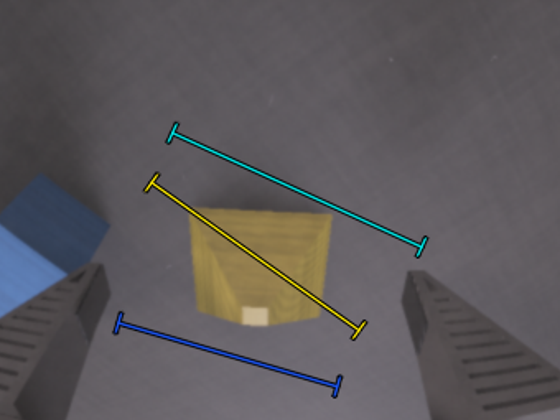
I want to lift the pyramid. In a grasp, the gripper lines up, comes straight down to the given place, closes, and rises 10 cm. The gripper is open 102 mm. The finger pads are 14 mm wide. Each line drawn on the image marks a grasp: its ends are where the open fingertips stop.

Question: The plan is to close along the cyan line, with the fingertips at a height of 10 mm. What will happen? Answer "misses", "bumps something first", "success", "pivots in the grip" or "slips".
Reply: misses
